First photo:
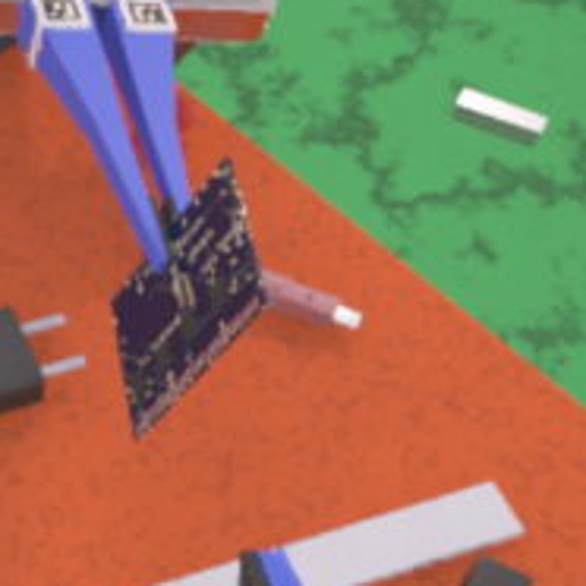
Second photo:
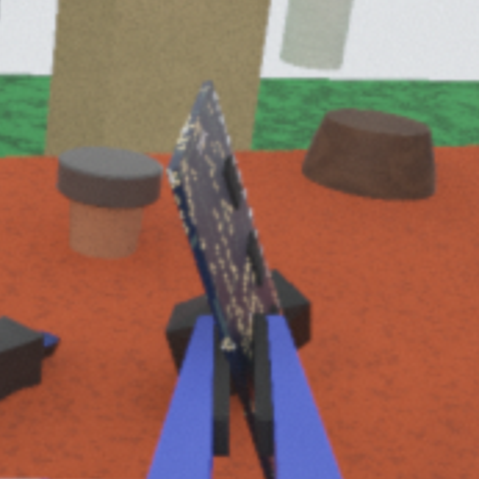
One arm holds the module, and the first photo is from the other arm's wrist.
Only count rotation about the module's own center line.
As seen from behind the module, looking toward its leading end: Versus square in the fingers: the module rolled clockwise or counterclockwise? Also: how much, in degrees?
15 degrees counterclockwise
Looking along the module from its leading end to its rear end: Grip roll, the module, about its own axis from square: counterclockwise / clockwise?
clockwise
